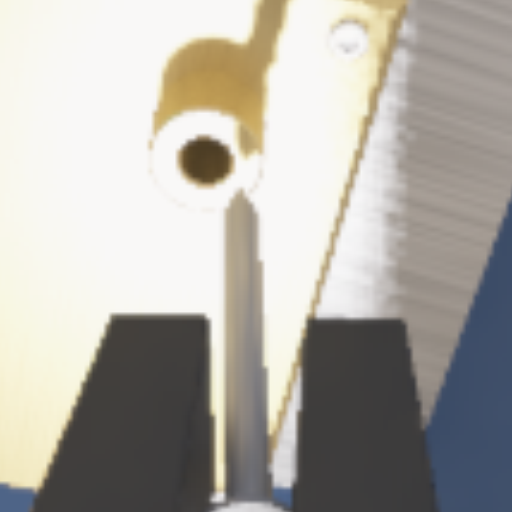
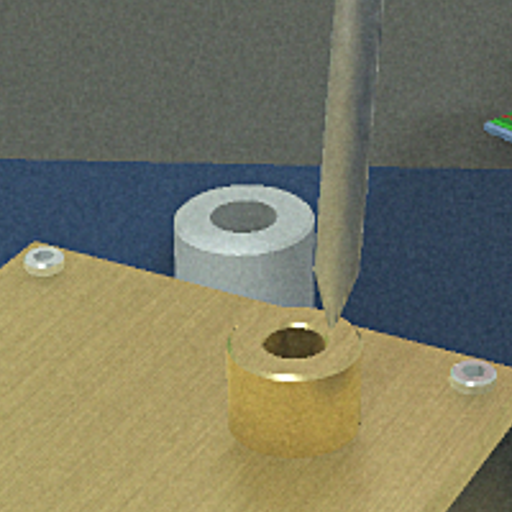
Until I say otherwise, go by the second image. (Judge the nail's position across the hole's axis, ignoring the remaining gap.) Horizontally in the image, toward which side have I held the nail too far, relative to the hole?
The right.
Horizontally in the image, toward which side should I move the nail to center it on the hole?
The left.
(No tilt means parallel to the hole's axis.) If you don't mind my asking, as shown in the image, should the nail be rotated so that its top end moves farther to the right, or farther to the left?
Its top end should move 3° farther to the left.
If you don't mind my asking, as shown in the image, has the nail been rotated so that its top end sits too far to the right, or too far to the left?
Its top end sits 3° too far to the right.
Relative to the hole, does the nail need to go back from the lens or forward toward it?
Back from the lens, 2.4 mm.
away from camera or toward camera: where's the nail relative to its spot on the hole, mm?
toward camera, 2.4 mm
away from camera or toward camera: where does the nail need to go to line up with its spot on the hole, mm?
away from camera, 2.4 mm
